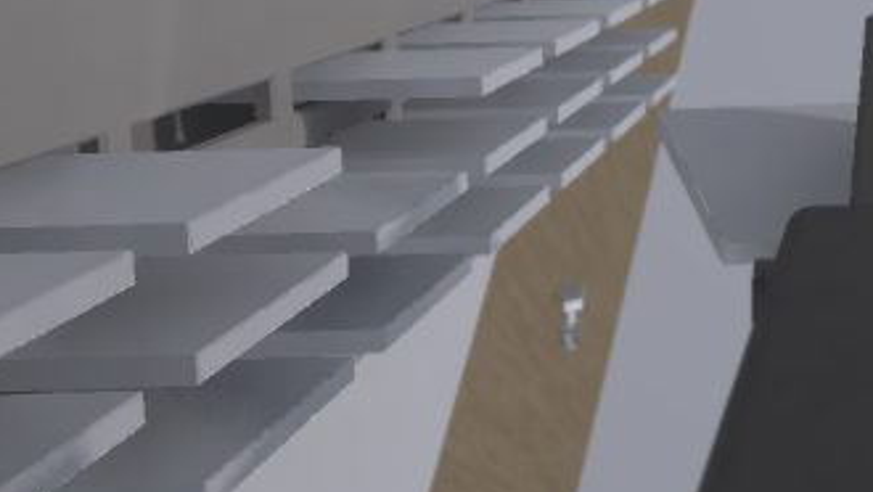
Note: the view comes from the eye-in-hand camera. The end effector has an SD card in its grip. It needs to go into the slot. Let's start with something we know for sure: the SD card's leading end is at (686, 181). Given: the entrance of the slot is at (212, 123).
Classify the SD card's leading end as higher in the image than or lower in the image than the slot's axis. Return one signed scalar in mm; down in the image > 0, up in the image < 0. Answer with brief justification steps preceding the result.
Leading end at (686, 181), slot at (212, 123)
Gap along the axis ≈ 44.4 mm
Pushed straight in, it lands at (182, 195)
Its miss has a component of 71.2 px down in the image
Scale that way ≈ 11.14 px/mm
Offset = 71.2 / 11.14 = 6.4 mm
So: 6.4

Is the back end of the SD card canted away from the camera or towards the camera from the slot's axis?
away

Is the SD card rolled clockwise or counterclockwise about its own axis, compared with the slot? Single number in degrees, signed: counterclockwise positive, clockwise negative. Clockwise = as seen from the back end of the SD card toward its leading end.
18

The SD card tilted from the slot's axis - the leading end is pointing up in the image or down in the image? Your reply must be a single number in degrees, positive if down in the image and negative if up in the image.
1

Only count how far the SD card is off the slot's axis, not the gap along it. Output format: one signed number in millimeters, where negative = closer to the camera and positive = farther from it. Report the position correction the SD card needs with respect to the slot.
4.9

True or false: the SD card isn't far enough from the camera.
True
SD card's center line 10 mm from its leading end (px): (793, 176)
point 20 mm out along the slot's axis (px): (430, 118)
